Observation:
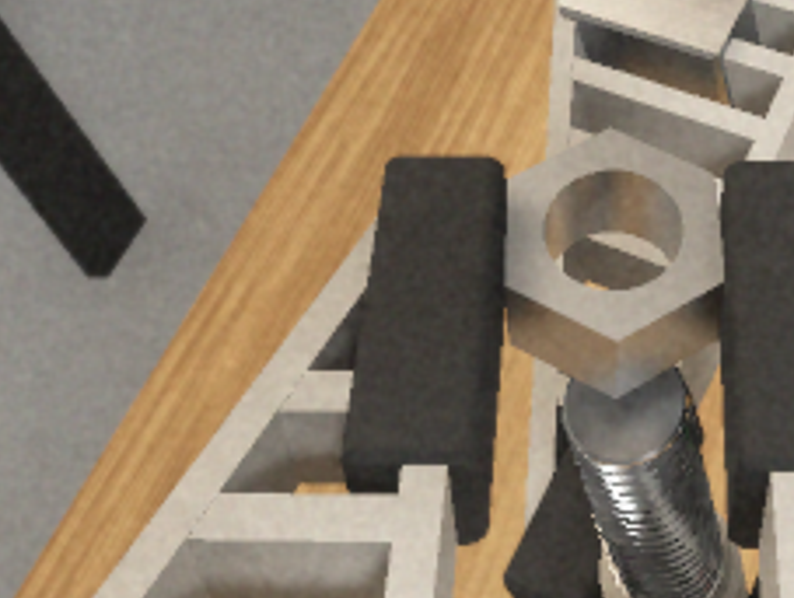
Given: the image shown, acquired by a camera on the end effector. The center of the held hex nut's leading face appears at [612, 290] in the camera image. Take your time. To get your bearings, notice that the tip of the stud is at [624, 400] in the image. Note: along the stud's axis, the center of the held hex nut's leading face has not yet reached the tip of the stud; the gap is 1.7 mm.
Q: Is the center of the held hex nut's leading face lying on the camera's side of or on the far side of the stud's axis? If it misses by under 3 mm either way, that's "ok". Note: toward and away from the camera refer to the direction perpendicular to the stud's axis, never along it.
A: far side

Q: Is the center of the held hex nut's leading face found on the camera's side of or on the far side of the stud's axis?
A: far side
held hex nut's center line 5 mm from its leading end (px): [613, 245]
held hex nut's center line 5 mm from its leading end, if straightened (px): [600, 245]
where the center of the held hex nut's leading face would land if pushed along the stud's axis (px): [616, 304]
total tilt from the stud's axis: 9°
